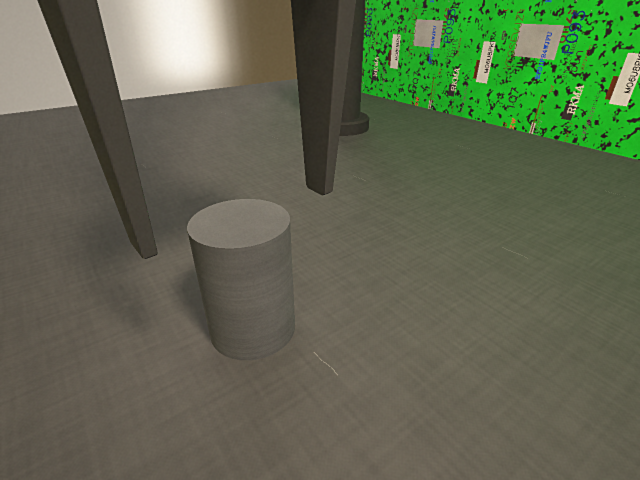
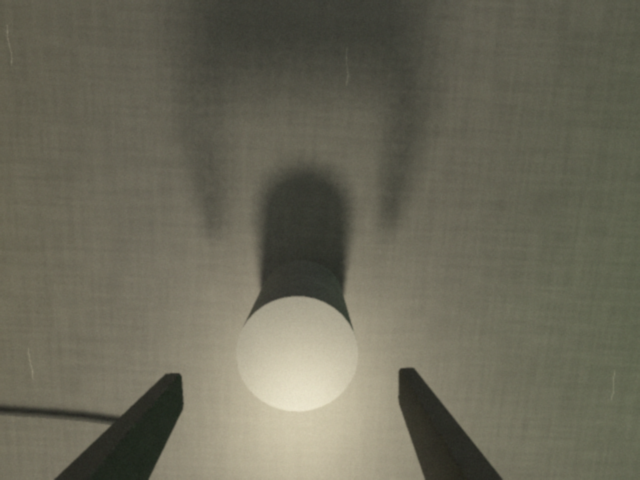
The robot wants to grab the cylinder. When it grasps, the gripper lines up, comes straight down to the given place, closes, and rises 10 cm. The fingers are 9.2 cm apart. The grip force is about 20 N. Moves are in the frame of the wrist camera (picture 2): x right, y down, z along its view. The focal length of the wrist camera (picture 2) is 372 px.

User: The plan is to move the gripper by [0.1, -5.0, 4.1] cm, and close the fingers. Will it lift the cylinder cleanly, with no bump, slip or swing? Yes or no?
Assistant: No
